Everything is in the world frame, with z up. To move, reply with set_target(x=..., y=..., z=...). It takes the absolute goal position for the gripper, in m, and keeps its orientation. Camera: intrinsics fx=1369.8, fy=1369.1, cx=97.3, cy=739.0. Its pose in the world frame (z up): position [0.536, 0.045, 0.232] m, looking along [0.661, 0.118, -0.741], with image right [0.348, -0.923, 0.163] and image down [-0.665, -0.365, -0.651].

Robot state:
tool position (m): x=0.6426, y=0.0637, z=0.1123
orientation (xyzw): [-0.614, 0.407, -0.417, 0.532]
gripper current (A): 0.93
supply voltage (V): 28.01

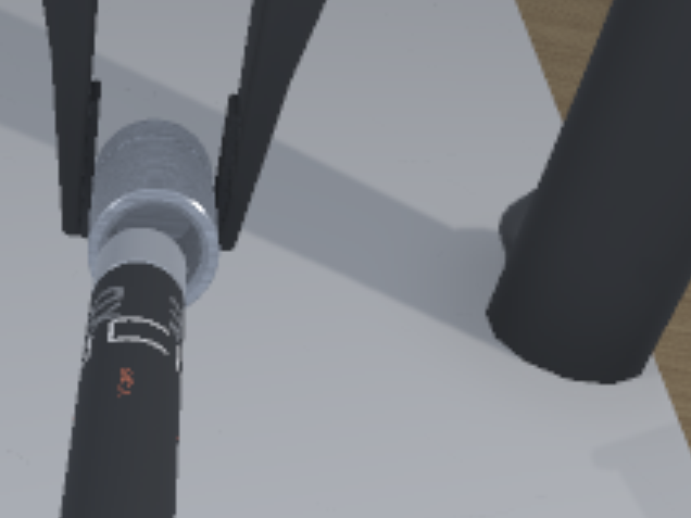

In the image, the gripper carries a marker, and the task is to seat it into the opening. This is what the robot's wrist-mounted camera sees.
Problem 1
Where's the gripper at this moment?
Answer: x=0.6426, y=0.0637, z=0.1123

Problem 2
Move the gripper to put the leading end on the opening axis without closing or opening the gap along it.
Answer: set_target(x=0.6433, y=0.0617, z=0.1128)

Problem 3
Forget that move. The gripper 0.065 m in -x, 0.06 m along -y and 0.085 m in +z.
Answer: set_target(x=0.5776, y=0.0037, z=0.1973)
